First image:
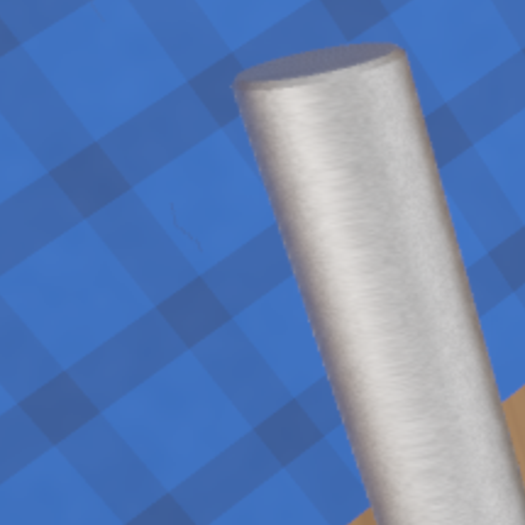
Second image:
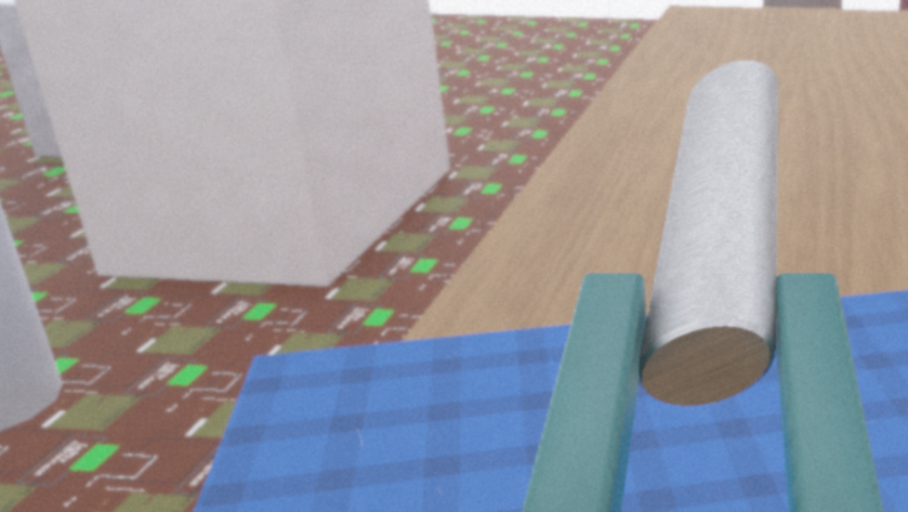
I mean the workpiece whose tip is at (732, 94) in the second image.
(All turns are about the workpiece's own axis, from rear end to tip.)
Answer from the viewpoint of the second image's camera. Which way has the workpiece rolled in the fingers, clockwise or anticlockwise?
Anticlockwise
